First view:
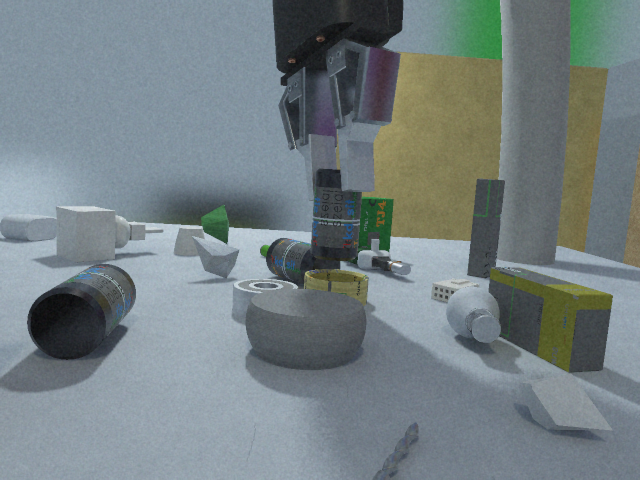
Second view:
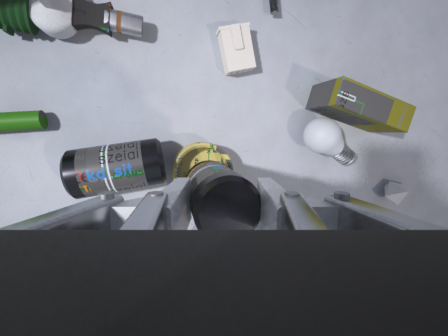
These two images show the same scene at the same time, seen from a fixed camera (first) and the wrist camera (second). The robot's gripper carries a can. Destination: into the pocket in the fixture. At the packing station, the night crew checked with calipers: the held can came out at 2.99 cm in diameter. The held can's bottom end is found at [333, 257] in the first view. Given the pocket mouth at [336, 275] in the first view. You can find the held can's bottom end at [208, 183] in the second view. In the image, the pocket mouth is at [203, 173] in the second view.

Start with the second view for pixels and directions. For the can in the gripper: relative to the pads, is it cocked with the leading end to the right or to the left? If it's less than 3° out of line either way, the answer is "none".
Left

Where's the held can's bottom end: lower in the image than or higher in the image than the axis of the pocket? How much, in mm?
Lower, 4.0 mm

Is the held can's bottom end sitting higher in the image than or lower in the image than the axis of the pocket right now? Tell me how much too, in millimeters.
Lower, 4.0 mm
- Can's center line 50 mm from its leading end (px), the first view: [339, 178]
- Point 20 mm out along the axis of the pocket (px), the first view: [338, 244]
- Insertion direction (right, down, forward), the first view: [-0.06, 0.99, 0.13]
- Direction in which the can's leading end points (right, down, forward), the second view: [-0.22, -0.15, 0.96]
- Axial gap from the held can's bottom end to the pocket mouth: 12.2 mm
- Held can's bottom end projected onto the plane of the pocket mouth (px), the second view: [205, 179]
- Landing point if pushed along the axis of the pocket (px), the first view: [332, 276]

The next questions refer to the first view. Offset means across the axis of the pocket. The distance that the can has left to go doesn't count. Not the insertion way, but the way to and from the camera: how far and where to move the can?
3.1 mm farther from the camera

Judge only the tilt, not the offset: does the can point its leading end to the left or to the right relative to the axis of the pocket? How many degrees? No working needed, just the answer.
0°

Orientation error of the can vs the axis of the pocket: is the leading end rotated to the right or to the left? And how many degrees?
0°
